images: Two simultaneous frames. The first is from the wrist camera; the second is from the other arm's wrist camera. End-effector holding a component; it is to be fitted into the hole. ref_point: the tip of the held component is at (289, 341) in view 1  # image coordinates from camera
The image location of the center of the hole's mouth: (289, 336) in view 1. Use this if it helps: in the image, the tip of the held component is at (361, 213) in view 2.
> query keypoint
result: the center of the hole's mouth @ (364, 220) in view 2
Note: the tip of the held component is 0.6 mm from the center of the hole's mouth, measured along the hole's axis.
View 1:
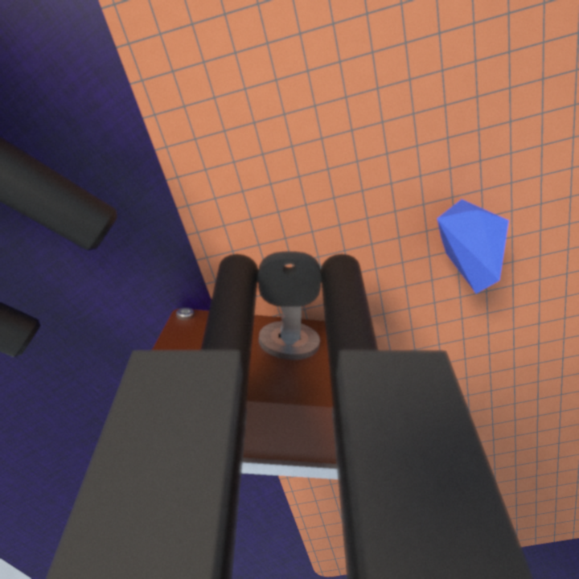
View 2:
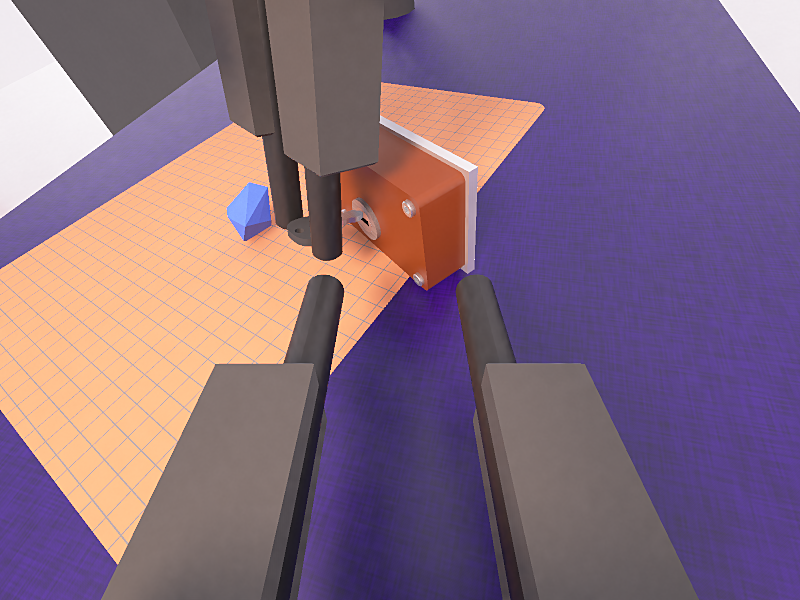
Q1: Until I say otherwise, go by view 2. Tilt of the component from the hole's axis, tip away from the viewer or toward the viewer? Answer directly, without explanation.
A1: away

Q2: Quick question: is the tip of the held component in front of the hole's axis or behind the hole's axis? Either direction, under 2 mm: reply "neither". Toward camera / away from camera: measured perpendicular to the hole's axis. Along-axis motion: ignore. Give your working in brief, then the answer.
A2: View 2: tip at (361, 213), hole at (364, 220)
View 1: tip at (289, 341), hole at (289, 336)
Let g be the gap along the axis, d the offset away from view 2's camera, and s the offset downward in view 2
s ≈ -3.2 mm
In view 2 it looks -0.3 mm out along the axis: 0.95 g + 0.32 d = -0.3
In view 1 it looks 0.2 mm across the axis (right is positive): 0.73 d - 0.68 s = 0.2
Solving: g = 0.6 mm, d = -2.7 mm
=> in front

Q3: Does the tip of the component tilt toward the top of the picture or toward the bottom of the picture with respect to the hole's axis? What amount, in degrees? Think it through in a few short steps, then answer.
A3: Tip at (361, 213)
30 mm back along its center line: (306, 232)
If it were straight, that would be at (306, 244)
The difference has a component of 10.5 px toward the top of the picture
At about 2.35 px/mm, that's 10.5 / 2.35 = 4.5 mm
Its back end leans asin(4.5 / 30) = 9° that way, so its tip points toward the bottom of the picture
=> down, 9 degrees

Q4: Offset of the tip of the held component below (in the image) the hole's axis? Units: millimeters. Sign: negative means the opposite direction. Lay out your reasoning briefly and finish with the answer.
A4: Tip at (361, 213), hole at (364, 220)
Gap along the axis ≈ 0.6 mm
Pushed straight in, it lands at (362, 213)
Its miss has a component of 6.9 px toward the top of the picture
Scale that way ≈ 2.15 px/mm
Offset = 6.9 / 2.15 = 3.2 mm
=> -3.2

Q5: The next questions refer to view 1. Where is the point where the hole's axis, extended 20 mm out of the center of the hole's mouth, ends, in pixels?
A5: (295, 285)

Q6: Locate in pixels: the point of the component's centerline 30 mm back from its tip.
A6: (289, 273)

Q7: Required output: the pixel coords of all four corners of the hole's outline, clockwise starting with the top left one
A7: (278, 333), (300, 335), (301, 340), (278, 338)

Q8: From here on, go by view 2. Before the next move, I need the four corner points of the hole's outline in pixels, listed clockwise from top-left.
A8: (359, 213), (368, 221), (369, 226), (360, 219)

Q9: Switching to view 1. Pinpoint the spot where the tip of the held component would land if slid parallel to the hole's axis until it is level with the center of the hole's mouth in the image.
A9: (289, 343)

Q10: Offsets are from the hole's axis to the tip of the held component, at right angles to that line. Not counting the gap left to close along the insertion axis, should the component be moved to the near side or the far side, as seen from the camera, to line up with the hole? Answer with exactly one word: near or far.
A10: far

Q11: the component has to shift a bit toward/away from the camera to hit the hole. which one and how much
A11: away, 4.2 mm

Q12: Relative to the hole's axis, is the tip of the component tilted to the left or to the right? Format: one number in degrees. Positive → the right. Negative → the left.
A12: +5

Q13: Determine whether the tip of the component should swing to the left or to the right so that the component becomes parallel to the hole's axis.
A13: left
